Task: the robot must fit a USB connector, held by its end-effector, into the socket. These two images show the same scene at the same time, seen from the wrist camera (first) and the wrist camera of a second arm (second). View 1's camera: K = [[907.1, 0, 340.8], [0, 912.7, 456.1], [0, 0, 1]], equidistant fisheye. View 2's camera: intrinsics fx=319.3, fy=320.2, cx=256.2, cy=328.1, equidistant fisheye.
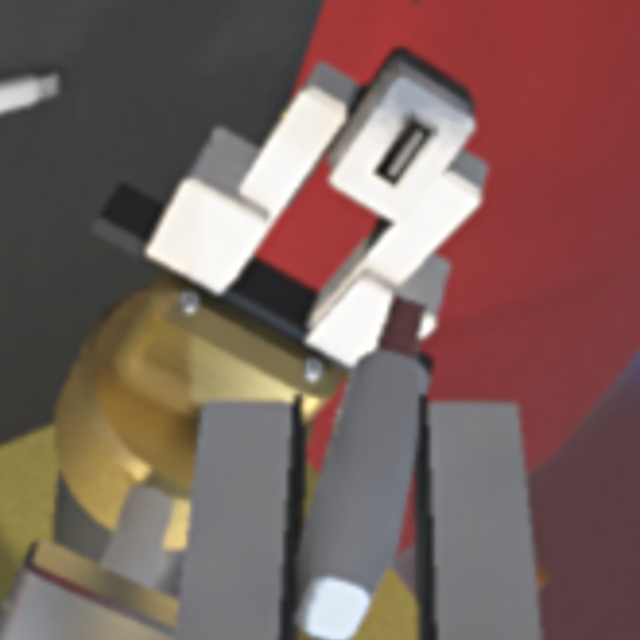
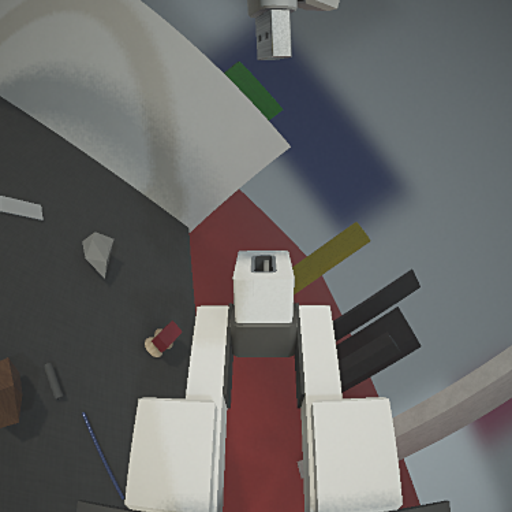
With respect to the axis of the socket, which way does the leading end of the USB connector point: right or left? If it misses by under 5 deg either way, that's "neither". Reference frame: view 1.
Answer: right
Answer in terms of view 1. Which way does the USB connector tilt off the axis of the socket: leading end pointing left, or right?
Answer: right
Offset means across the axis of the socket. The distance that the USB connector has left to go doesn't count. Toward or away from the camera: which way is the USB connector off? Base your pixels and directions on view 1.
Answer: Away from the camera
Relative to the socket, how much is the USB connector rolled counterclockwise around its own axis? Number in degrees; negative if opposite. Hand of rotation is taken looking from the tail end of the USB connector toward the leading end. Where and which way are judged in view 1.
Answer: 16
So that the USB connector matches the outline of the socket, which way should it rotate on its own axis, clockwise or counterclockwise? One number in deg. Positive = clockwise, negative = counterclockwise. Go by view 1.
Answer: 16
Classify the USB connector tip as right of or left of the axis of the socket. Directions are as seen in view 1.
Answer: left
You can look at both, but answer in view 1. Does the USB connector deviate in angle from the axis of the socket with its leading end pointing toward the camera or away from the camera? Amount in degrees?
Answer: 9 deg toward
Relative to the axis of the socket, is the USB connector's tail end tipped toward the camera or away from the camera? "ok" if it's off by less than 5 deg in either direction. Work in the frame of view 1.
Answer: away
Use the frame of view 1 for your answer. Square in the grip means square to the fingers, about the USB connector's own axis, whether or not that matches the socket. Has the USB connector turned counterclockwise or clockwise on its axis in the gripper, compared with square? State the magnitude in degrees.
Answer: 15 deg clockwise
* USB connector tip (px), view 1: (396, 335)
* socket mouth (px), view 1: (402, 152)
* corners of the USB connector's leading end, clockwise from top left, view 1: (392, 292), (427, 304), (399, 374), (366, 364)
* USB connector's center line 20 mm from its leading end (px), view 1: (370, 445)
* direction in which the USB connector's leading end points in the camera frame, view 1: [0.19, -0.70, 0.69]
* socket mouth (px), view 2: (263, 263)
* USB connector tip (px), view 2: (273, 58)
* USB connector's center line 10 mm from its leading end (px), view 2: (271, 21)
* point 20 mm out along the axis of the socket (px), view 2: (263, 194)
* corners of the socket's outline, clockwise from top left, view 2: (255, 256), (271, 256), (273, 271), (254, 271)
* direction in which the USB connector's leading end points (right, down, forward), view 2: [0.05, 0.71, 0.70]
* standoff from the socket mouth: 55.8 mm
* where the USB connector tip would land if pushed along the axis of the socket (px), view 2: (274, 272)
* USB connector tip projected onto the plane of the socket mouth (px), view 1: (394, 191)
